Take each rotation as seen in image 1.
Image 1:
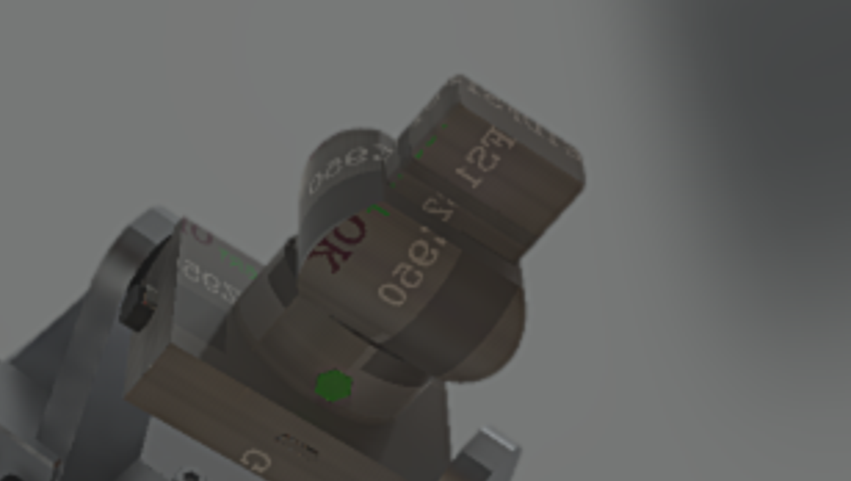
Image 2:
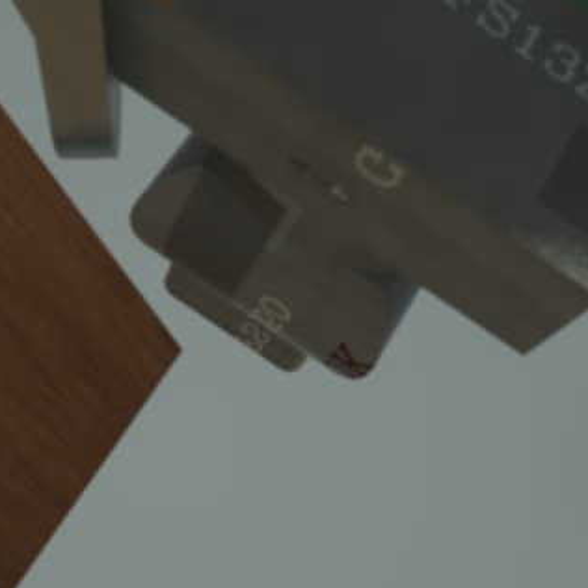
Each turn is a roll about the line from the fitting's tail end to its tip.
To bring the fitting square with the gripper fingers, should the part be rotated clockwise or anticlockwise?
clockwise
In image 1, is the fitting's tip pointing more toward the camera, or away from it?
toward
